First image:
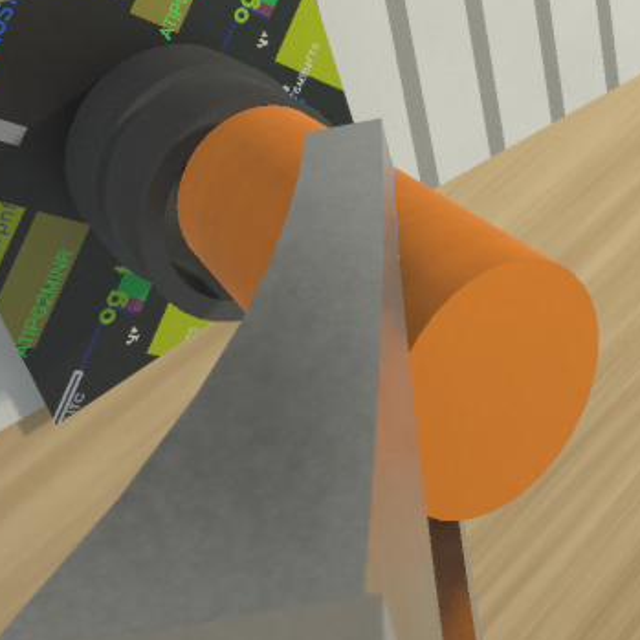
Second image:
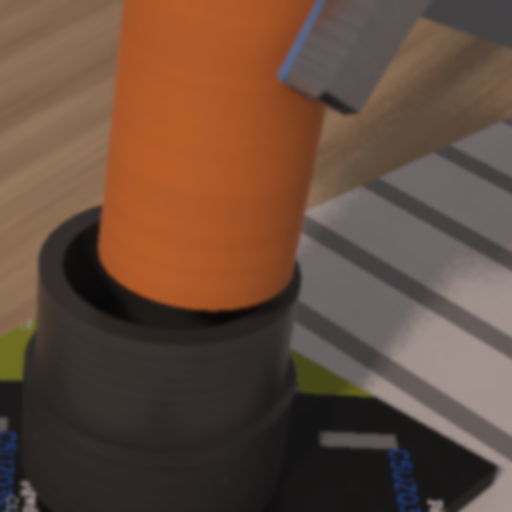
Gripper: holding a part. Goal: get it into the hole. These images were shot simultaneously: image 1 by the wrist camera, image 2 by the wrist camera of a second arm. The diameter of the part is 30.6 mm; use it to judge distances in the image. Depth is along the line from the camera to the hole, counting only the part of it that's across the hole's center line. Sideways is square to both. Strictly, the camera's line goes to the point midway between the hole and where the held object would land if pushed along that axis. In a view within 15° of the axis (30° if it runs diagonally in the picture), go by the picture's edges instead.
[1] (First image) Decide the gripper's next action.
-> Swing the part's tail end 2° up in the image, pivoting on its tip. Move the part 3.4 mm down in the image and 4.6 mm away from the camera. Then guide it straight in.
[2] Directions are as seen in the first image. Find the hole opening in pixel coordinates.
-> (253, 209)
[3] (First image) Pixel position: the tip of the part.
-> (261, 190)
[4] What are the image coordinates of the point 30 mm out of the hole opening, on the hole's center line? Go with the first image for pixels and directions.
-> (342, 276)
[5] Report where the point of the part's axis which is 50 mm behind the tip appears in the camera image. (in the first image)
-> (426, 327)
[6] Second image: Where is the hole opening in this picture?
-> (169, 267)
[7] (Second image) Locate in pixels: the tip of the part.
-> (195, 255)
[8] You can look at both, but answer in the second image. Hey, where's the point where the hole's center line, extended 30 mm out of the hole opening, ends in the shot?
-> (187, 91)
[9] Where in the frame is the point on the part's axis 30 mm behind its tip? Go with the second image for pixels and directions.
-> (223, 70)
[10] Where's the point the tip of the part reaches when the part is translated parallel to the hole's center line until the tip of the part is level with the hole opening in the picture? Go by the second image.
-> (192, 283)
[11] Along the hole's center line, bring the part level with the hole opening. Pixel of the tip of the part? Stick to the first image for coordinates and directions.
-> (248, 180)
